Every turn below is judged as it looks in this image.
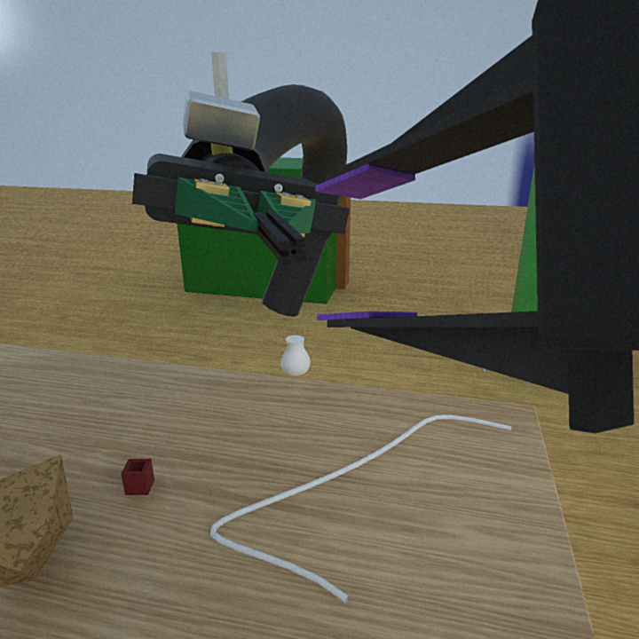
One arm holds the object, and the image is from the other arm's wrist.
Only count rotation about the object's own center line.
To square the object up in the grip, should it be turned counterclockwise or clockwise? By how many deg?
clockwise, 16.6°
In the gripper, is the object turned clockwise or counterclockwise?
counterclockwise
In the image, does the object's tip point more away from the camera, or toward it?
toward
